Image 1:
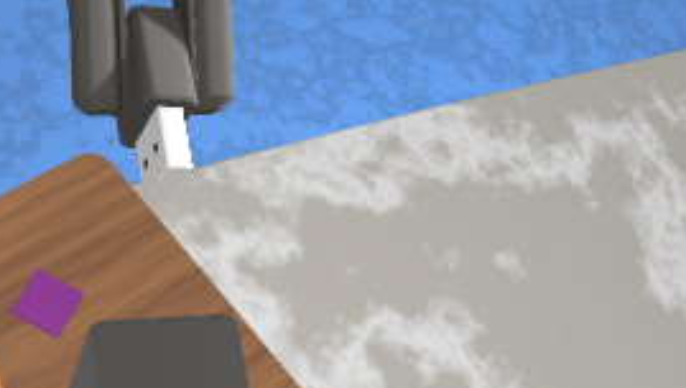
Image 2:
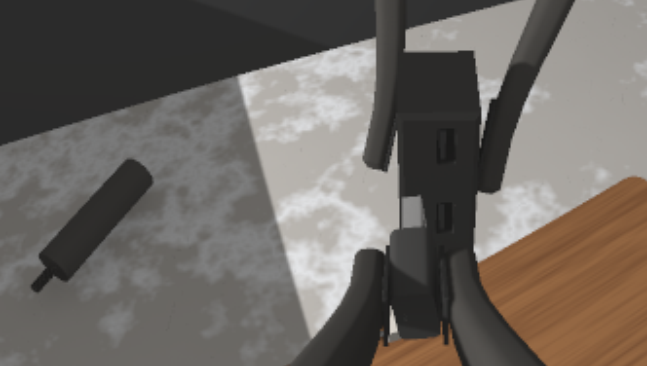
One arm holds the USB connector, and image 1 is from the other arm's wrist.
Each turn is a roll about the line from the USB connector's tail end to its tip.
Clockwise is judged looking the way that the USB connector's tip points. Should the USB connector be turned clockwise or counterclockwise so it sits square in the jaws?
Clockwise
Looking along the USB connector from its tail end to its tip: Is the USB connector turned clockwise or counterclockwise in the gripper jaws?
Counterclockwise
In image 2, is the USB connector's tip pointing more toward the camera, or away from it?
Away
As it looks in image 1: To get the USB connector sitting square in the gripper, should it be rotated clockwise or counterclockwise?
Counterclockwise
